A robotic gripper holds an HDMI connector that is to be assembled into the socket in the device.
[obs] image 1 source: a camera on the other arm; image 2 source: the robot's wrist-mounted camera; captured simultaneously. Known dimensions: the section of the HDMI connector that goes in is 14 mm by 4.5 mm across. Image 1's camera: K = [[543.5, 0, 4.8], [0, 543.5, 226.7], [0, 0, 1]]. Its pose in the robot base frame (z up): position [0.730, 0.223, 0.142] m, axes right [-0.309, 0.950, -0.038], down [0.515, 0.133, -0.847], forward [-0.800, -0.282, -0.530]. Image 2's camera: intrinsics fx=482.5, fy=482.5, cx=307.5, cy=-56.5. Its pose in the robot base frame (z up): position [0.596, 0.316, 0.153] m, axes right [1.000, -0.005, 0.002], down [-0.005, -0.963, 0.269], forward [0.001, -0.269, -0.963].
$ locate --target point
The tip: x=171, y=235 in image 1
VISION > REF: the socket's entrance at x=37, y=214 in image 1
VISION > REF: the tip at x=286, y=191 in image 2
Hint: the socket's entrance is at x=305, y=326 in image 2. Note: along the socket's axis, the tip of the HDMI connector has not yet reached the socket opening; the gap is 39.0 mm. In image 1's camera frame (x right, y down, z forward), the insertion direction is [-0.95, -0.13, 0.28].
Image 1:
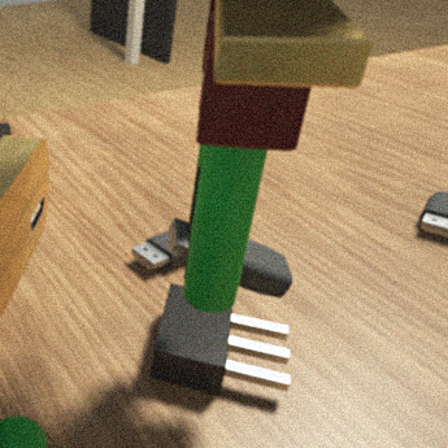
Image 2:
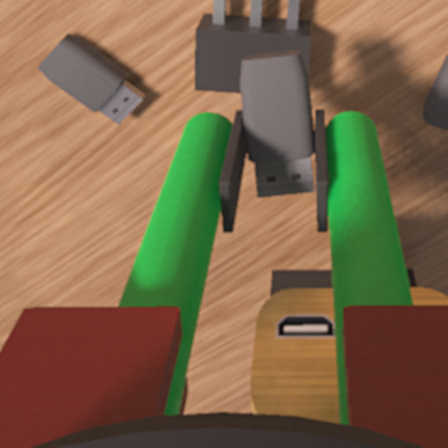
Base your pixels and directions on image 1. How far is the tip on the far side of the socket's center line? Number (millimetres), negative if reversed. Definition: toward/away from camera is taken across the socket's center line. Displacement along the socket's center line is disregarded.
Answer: 6
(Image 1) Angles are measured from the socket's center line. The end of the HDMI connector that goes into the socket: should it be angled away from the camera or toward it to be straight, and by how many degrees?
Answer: Away from the camera, 16°
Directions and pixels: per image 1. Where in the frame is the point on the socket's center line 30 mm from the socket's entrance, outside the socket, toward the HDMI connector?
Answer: x=139, y=227
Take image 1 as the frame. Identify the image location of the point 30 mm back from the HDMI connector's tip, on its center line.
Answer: x=268, y=271
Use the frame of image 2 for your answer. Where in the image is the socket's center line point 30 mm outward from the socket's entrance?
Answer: x=305, y=234
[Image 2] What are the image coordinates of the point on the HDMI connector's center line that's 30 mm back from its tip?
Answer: x=273, y=70
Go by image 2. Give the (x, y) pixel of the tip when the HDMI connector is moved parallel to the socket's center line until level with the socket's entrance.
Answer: x=288, y=310
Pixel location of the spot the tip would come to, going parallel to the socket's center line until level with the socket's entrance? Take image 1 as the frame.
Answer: x=41, y=218
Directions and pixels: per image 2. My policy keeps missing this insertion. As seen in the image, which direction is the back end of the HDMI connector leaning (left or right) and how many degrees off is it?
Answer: Left, 5 degrees
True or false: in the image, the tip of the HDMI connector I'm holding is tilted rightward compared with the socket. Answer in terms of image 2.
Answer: True
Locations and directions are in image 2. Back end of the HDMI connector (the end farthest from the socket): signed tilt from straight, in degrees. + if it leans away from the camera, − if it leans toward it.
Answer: 19°
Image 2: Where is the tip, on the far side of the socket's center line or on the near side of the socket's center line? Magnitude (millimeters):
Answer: far side, 4 mm
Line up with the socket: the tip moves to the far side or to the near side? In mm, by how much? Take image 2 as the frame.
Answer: near side, 4 mm
